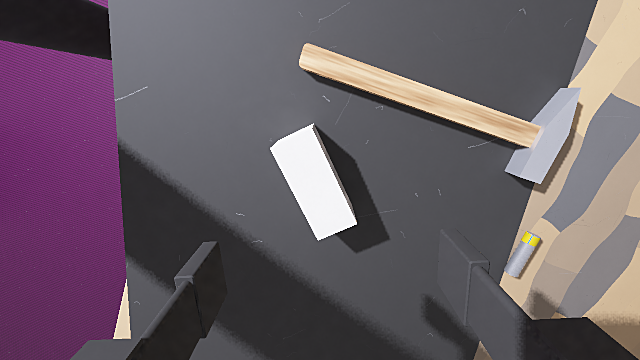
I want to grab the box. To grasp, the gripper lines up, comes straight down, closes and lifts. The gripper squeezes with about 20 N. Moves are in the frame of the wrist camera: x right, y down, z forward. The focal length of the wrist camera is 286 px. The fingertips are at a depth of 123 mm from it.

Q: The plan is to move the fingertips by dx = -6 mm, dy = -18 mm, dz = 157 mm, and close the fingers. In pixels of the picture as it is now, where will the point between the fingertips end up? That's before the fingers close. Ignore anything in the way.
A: [318, 197]

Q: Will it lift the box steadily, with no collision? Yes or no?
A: Yes

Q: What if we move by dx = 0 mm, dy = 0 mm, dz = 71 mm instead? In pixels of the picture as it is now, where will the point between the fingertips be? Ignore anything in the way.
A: [326, 232]

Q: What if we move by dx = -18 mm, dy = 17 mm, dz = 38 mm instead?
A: [294, 273]

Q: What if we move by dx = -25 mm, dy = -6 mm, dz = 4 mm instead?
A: [273, 247]

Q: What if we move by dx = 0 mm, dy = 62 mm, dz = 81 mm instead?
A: [325, 317]

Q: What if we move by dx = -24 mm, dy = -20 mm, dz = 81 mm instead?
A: [292, 201]

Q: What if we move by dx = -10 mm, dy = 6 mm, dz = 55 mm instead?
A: [310, 246]

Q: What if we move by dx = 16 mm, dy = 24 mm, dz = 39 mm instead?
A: [356, 285]

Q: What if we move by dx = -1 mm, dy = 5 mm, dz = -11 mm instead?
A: [329, 284]
